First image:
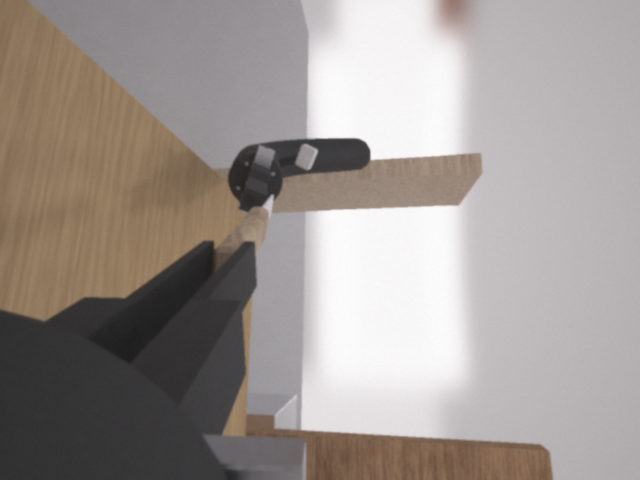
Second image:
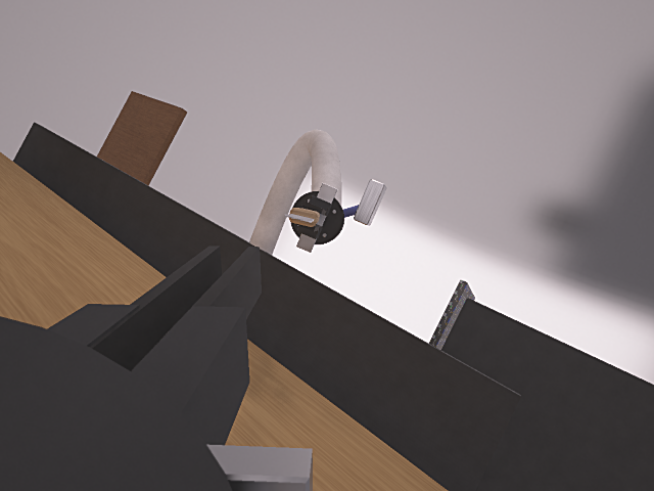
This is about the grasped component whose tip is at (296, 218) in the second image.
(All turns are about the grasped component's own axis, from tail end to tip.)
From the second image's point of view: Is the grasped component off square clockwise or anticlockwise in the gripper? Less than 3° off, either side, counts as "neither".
anticlockwise

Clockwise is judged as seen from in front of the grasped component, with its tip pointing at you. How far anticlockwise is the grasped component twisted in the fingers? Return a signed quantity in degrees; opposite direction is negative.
10

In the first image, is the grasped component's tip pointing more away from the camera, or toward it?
away

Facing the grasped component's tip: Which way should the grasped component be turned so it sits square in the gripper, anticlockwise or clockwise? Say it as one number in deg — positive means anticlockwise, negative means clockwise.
-10

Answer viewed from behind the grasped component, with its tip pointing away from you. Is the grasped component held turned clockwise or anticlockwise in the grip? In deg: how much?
10° clockwise

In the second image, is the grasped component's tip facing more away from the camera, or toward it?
toward
